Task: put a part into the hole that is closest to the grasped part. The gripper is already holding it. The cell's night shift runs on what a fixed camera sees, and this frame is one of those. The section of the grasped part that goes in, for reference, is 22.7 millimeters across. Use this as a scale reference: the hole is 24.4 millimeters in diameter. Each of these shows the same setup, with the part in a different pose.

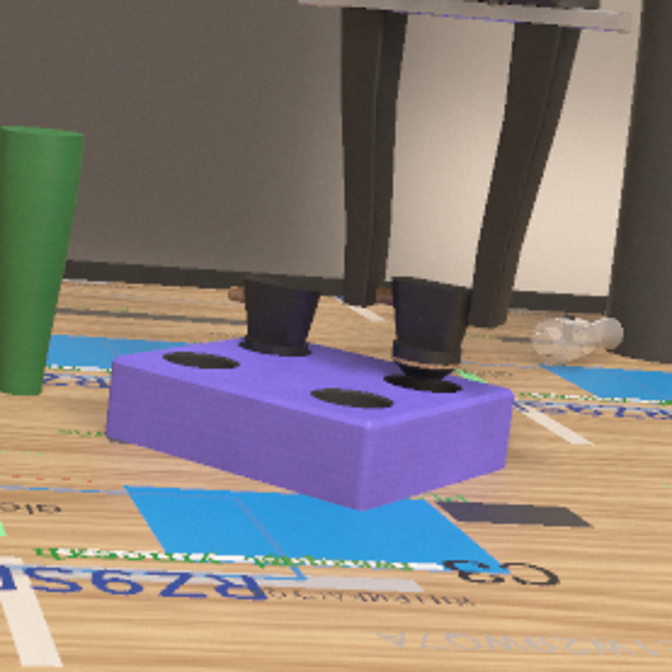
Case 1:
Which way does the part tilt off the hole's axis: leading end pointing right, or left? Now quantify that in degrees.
0°

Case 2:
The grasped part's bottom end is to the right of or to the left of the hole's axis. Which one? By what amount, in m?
0.0000 m

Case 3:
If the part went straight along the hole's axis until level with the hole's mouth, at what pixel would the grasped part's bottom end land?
(422, 383)

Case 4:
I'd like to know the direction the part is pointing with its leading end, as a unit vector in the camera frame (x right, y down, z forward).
[-0.09, 0.99, 0.15]

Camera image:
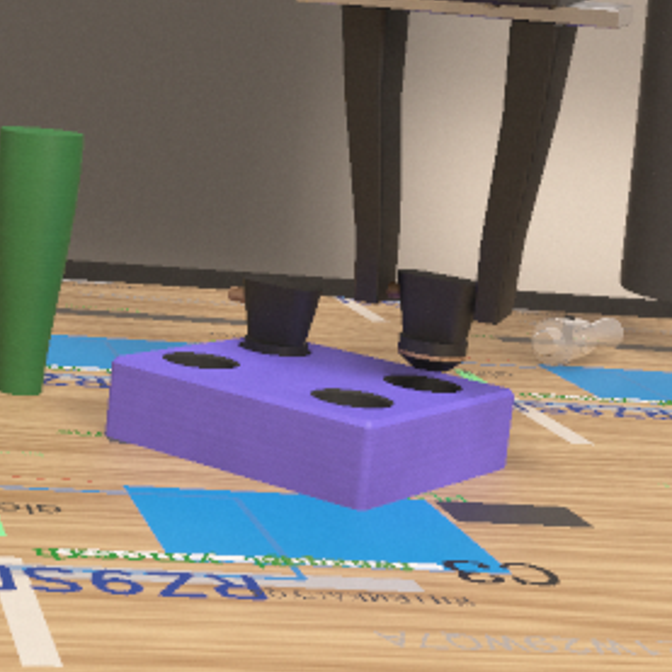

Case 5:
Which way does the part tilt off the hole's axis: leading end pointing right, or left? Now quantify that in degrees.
0°

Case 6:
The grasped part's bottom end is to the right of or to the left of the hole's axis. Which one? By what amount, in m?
right, 0.0017 m

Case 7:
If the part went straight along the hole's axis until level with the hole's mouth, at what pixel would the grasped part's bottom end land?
(428, 382)

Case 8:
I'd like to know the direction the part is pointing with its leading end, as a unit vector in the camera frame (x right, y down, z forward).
[-0.09, 0.99, 0.15]

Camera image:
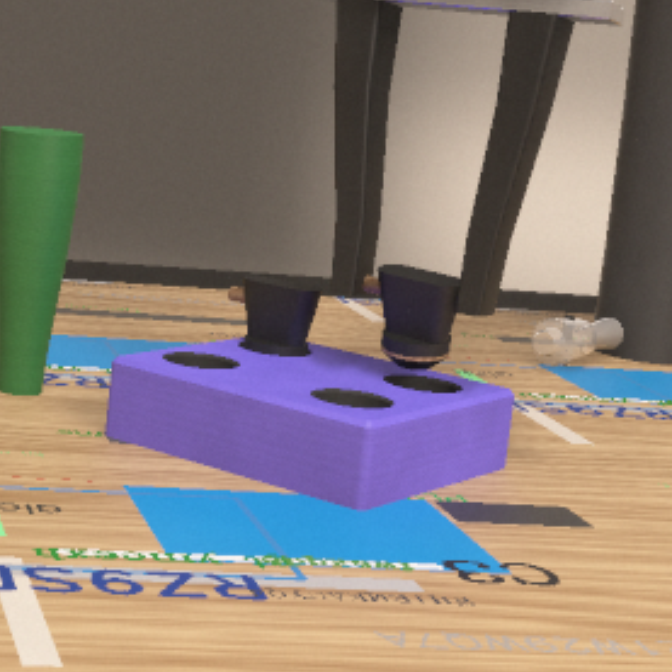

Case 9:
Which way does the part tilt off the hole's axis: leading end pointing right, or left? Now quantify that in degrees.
right, 2°

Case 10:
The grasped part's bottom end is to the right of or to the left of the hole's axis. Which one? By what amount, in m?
left, 0.0037 m

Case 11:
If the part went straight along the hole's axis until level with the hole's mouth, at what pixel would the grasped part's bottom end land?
(411, 380)

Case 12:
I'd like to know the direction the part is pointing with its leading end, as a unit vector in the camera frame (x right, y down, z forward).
[-0.03, 0.96, 0.27]

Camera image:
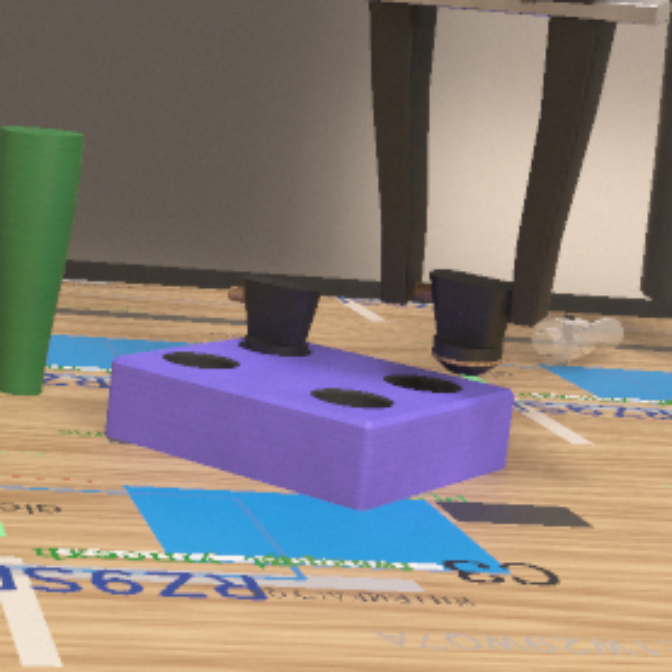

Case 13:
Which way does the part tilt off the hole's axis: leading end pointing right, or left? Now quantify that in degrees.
right, 2°

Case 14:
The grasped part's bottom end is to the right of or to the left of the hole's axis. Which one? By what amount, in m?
right, 0.0132 m

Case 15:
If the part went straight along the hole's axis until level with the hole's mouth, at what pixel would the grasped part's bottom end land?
(463, 390)

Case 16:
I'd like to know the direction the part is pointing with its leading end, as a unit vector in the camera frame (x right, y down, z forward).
[-0.04, 0.97, 0.23]

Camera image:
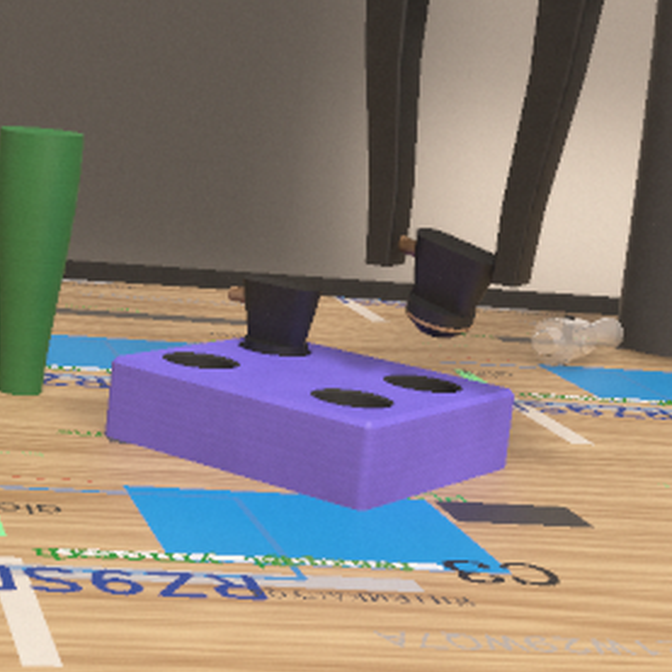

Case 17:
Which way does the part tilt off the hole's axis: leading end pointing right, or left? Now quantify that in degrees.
left, 8°

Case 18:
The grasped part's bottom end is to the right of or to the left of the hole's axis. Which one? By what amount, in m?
right, 0.0018 m

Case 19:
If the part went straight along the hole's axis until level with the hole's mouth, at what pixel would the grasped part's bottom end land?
(428, 381)

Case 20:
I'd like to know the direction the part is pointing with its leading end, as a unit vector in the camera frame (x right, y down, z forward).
[-0.18, 0.91, 0.37]

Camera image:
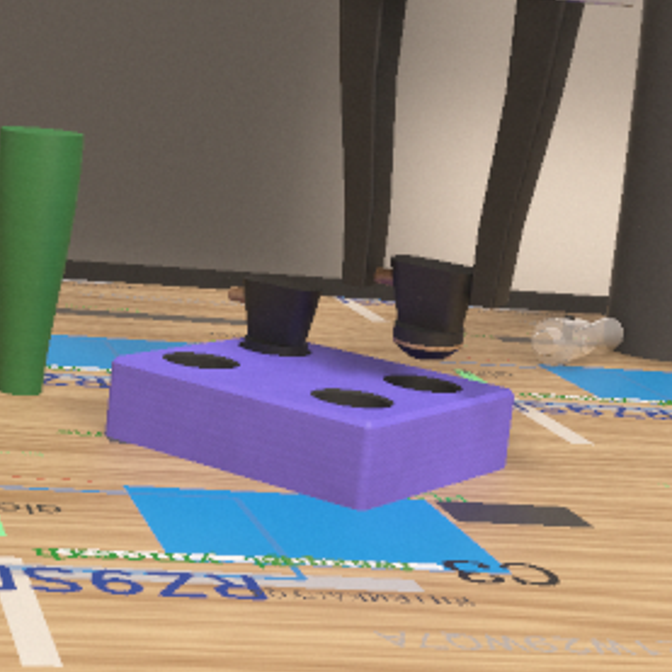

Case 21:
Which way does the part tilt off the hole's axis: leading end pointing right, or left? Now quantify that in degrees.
right, 2°

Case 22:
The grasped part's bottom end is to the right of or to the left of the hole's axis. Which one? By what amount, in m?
0.0000 m

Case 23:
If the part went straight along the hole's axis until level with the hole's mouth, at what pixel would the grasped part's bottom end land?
(422, 387)

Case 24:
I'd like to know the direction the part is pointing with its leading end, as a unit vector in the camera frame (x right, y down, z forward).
[-0.05, 0.98, 0.21]
